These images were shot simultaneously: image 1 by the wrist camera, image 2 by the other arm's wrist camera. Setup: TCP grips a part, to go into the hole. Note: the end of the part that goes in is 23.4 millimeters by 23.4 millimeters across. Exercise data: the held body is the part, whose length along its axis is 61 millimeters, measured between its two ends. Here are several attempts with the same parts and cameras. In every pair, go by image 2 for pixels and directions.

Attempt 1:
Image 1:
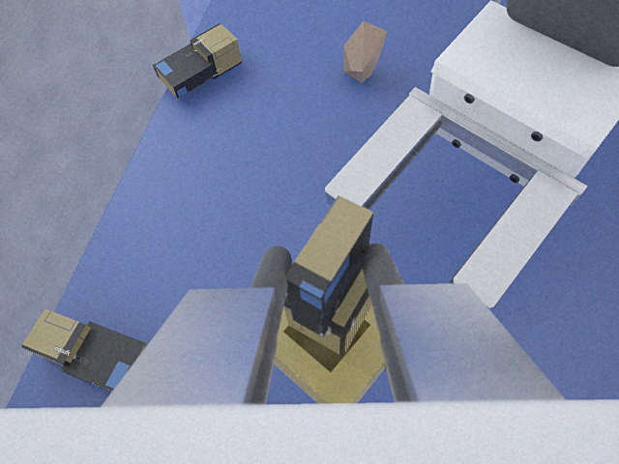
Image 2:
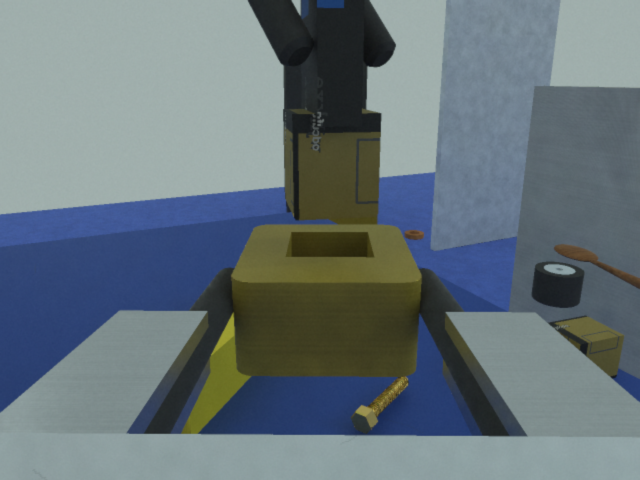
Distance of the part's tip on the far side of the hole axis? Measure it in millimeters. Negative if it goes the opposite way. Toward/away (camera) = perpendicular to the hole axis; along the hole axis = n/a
-2
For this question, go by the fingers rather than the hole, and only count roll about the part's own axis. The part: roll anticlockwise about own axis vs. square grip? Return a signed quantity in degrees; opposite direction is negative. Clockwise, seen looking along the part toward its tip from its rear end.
-31
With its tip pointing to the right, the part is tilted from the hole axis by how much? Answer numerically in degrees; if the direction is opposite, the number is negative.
0
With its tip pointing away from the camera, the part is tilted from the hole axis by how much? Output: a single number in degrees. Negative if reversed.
0
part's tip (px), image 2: [328, 209]

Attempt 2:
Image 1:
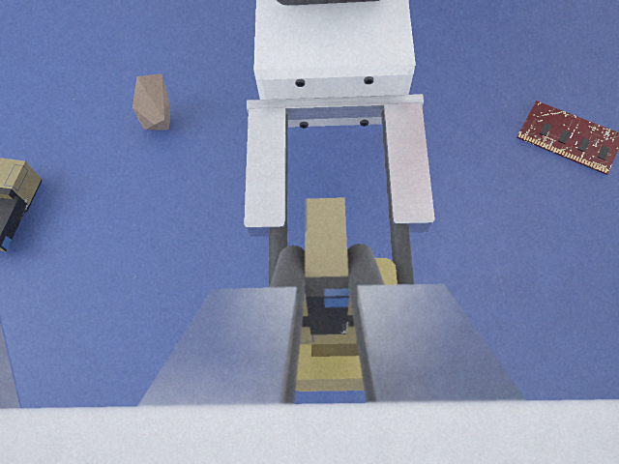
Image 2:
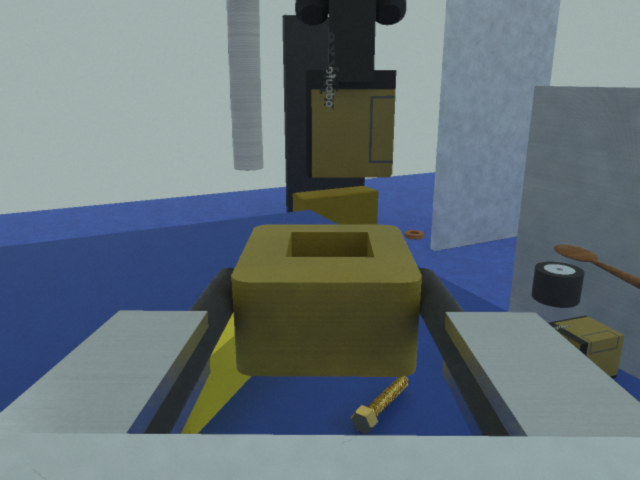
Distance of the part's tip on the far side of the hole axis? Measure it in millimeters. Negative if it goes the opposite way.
2
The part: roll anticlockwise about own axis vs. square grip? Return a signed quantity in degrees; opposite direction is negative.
0
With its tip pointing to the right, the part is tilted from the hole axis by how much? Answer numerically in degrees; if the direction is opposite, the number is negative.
0
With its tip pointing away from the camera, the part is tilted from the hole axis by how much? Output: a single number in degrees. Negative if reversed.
0
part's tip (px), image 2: [347, 170]

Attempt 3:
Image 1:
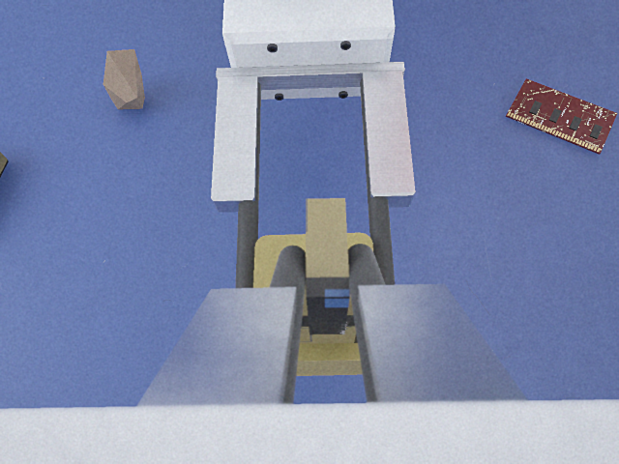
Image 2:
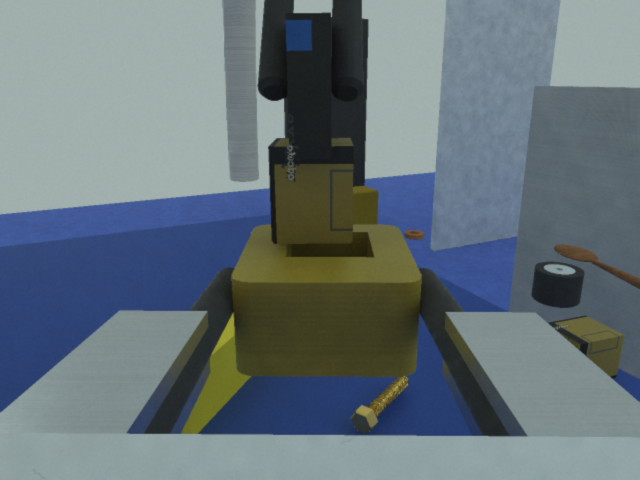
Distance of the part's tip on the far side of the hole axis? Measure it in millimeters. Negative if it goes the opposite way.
4
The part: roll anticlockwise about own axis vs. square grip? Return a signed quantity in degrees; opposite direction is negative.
0
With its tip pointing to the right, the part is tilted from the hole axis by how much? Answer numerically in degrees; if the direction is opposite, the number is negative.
0
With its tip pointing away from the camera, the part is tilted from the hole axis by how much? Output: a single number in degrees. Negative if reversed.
-1
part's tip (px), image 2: [313, 233]
